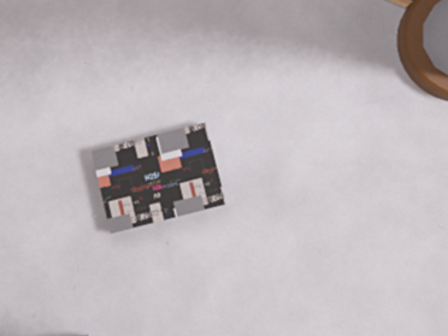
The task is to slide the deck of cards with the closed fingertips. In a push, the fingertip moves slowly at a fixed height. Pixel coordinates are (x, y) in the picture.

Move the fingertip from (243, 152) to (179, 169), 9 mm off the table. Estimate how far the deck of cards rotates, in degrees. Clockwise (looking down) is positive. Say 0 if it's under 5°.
0

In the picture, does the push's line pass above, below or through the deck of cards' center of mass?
Through it

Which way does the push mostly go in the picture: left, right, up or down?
left
